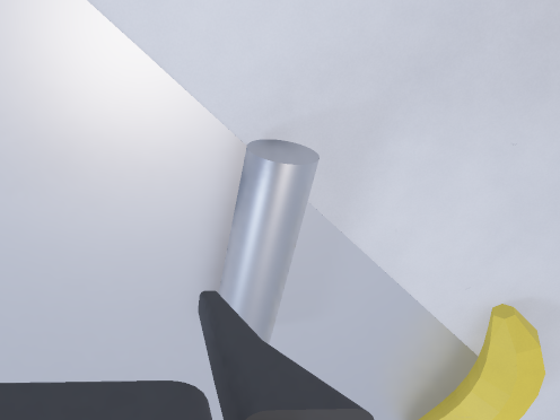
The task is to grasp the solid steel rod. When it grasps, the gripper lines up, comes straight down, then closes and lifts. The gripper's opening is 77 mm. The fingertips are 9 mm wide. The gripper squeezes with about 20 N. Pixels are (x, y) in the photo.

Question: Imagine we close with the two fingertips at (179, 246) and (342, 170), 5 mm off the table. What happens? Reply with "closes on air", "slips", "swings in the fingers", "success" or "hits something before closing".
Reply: swings in the fingers
